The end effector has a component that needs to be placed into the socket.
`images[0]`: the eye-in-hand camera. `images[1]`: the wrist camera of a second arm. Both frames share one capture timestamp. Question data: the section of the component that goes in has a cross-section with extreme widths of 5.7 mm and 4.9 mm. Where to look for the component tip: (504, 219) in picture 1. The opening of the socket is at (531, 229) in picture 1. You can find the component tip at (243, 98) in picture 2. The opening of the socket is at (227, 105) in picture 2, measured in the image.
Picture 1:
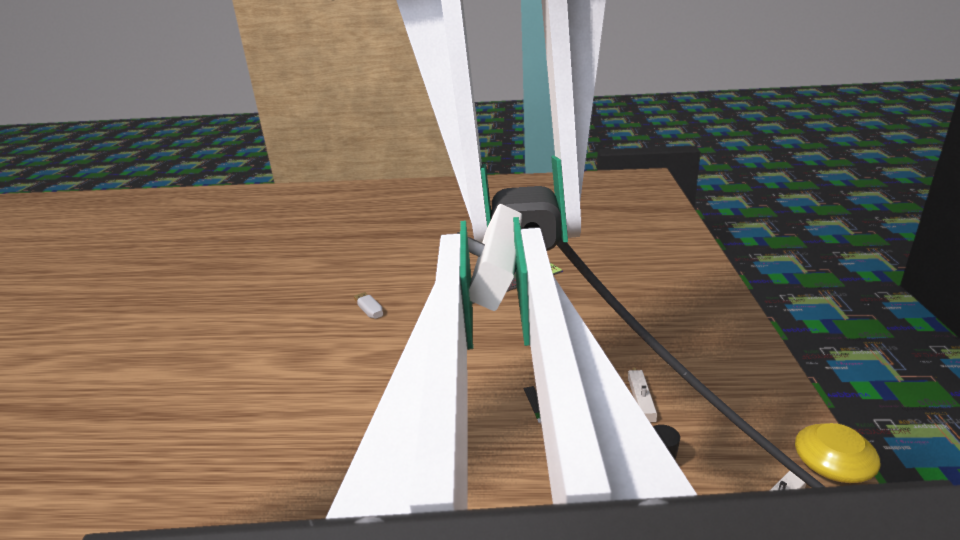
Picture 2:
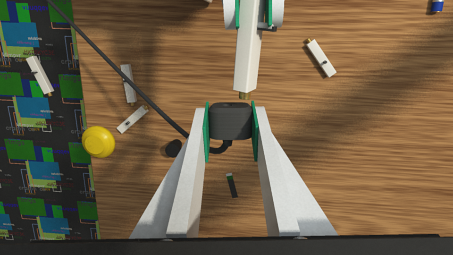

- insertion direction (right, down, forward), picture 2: [0.01, 0.96, 0.29]
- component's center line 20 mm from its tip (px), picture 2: (247, 56)
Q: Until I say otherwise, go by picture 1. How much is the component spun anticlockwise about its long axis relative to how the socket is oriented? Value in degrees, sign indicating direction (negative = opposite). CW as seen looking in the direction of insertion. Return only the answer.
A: -28
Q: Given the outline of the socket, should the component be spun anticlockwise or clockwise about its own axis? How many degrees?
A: 28° anticlockwise
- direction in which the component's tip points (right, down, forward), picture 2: [-0.07, 0.91, 0.41]
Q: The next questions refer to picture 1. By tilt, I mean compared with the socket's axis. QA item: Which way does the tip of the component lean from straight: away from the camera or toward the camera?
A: The tip leans 7° away from the camera.
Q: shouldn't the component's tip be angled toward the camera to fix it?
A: yes
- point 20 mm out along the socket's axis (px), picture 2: (226, 65)
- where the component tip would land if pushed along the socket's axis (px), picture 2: (243, 107)
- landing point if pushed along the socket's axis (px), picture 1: (504, 212)
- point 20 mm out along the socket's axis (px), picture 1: (536, 258)
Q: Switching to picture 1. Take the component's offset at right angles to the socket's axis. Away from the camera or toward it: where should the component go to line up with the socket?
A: Away from it
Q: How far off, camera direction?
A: 7 mm too close to the camera.
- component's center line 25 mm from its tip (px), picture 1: (498, 246)
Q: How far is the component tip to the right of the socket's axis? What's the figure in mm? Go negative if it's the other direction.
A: -8
